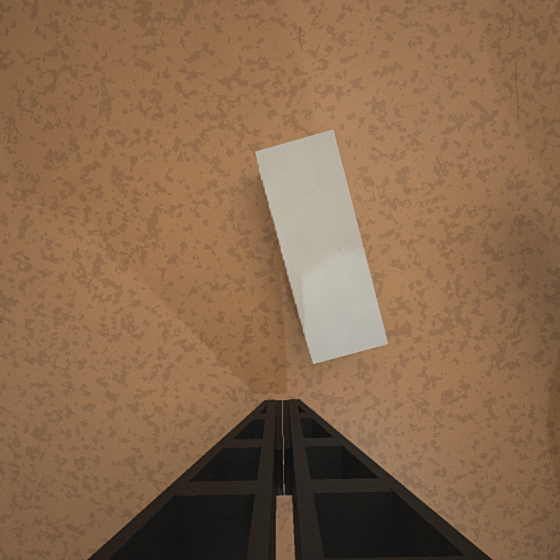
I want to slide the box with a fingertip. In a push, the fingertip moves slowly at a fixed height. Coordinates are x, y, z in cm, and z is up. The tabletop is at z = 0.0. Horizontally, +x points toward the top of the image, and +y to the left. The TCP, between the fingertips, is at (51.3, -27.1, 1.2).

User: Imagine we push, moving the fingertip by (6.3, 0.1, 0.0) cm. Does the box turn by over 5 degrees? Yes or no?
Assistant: No
